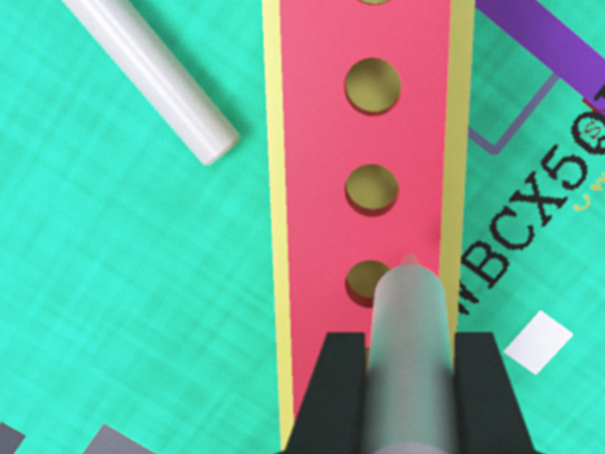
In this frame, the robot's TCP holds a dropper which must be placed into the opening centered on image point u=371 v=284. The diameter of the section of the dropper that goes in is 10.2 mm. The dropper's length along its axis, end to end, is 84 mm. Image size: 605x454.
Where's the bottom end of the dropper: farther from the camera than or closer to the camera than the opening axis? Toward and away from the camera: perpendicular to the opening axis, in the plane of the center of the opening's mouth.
Closer

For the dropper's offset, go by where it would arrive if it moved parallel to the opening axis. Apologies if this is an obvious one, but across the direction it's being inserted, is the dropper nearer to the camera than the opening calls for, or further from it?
nearer

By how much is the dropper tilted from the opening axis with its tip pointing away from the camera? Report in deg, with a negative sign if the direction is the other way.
-0.7

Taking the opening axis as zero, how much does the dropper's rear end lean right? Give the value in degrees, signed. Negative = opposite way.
-0.6

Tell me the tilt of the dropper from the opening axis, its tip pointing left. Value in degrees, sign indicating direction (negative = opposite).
-0.6

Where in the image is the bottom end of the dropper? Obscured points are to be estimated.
[409, 257]

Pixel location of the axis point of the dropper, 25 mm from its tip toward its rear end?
[409, 302]

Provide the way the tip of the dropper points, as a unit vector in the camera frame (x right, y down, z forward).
[0.00, -0.41, 0.91]

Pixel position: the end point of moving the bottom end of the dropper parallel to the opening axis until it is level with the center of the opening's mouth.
[409, 242]

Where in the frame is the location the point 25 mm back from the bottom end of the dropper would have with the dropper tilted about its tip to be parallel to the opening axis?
[411, 301]
